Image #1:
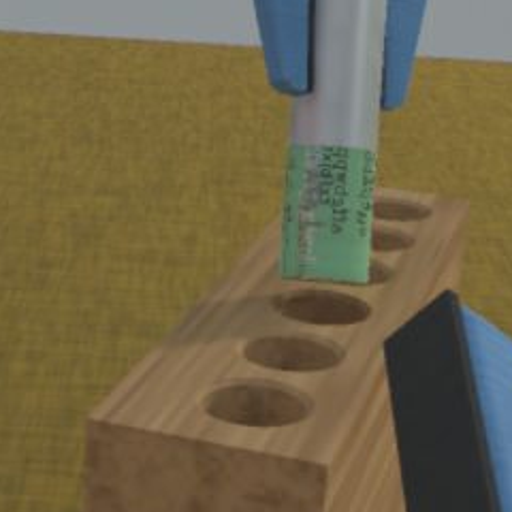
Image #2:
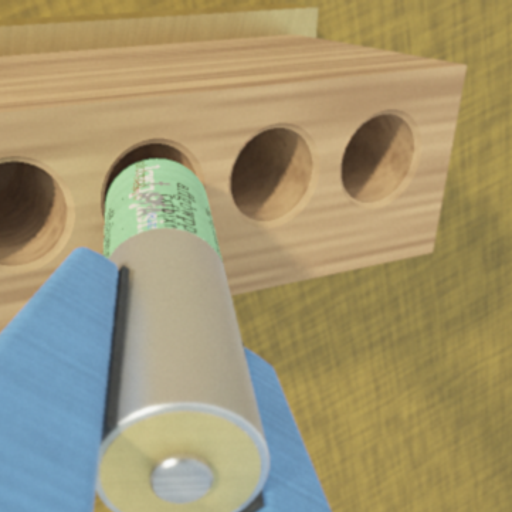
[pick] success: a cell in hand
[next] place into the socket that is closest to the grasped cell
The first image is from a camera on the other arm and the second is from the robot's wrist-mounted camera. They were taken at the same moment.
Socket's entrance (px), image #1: (321, 306)
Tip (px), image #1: (322, 281)
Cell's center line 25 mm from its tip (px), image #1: (331, 160)
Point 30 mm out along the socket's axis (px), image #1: (334, 166)
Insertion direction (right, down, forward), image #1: [-0.06, 0.95, 0.30]
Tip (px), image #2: (157, 207)
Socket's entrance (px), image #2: (154, 195)
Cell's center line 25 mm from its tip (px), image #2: (163, 277)
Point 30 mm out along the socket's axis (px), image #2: (229, 252)
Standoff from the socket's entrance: 5.0 mm
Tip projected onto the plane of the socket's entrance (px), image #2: (146, 199)
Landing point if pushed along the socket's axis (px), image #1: (320, 303)

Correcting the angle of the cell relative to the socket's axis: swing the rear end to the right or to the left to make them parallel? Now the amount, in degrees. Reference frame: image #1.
1° right

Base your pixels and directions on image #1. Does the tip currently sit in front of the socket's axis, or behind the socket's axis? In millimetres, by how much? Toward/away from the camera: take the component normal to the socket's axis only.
1.6 mm behind

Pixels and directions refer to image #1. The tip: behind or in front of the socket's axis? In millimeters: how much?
1.6 mm behind

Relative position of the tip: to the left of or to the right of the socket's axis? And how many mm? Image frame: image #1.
0.2 mm left

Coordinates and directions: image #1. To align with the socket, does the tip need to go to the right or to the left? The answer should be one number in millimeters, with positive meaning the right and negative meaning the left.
0.2

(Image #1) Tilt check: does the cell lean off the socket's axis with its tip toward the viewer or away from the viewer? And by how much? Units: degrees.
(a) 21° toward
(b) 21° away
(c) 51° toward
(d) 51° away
a

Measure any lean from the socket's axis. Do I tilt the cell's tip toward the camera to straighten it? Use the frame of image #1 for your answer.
No.

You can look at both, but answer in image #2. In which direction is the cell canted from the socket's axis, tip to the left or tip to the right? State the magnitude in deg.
20° right

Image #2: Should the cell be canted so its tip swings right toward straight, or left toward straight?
Left
